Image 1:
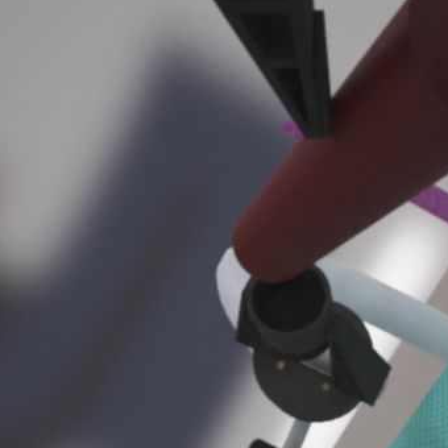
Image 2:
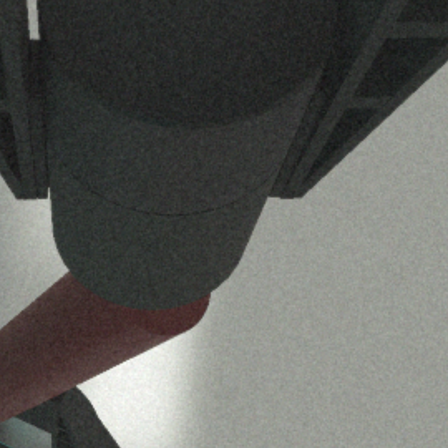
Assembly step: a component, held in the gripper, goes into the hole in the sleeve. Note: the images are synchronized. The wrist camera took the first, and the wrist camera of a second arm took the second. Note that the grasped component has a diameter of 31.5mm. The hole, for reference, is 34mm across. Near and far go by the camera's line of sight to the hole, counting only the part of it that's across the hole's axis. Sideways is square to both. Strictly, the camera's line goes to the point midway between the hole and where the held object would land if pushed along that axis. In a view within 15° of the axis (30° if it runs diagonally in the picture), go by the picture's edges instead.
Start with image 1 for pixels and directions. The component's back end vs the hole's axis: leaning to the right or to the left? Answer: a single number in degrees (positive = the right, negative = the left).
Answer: 21
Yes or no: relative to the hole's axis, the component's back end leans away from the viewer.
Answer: no
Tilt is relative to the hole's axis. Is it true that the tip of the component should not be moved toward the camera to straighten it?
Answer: No
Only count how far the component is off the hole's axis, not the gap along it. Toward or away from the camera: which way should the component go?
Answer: Toward the camera
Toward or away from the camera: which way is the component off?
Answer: Away from the camera
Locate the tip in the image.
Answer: [271, 244]
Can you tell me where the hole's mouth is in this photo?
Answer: [288, 296]
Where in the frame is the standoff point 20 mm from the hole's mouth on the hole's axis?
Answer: [282, 281]
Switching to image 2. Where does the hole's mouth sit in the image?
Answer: [149, 220]
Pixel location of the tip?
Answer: [159, 275]
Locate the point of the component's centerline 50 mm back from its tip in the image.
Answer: [75, 330]
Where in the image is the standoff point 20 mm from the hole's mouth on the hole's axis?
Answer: [141, 269]
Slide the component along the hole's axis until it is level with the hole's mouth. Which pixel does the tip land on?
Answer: [179, 188]
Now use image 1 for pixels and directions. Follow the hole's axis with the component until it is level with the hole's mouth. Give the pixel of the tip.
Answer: [284, 276]
